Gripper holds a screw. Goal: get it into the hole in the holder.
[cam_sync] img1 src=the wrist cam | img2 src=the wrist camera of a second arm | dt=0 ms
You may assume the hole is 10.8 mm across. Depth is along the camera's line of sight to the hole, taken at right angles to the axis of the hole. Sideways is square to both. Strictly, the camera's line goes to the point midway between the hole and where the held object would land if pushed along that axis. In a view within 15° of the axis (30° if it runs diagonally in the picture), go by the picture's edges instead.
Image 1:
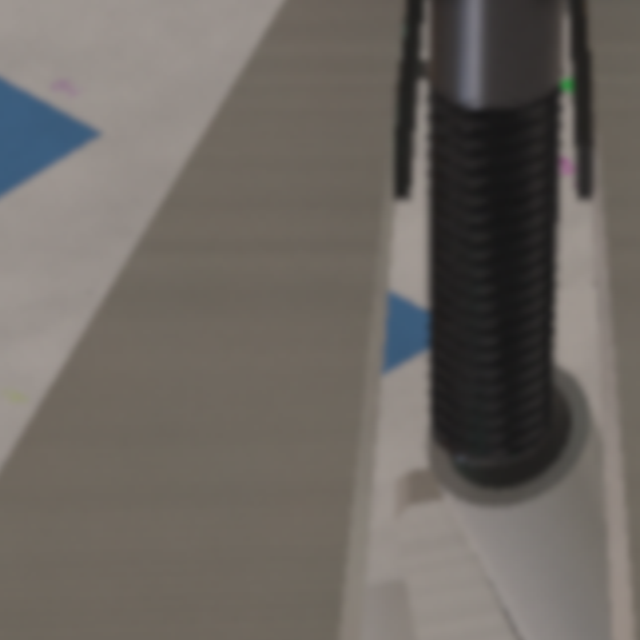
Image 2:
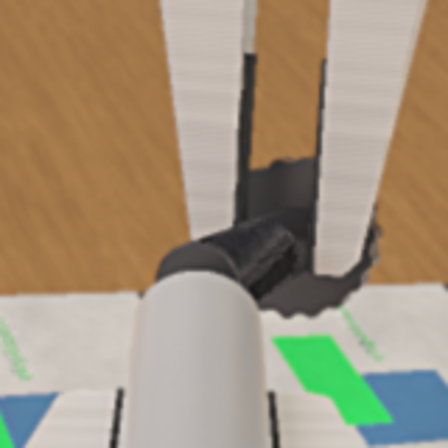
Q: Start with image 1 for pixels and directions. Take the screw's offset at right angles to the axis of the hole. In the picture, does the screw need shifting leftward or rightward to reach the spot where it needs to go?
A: It needs shifting rightward.
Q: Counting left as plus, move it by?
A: -1 mm
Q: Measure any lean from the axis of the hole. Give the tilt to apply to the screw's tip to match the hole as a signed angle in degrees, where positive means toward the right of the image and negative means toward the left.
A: +19°
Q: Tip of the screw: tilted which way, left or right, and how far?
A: 19° to the left
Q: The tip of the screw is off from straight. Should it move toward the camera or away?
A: away
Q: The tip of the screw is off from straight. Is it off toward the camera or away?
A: toward
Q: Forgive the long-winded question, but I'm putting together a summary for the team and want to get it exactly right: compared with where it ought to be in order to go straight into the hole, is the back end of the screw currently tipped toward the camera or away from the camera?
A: Away
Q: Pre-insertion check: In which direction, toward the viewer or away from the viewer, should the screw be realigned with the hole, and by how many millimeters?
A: Away from the viewer, 2 mm
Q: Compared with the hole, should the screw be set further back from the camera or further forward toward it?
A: Further back
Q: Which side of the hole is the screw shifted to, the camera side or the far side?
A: The camera side, 2 mm.
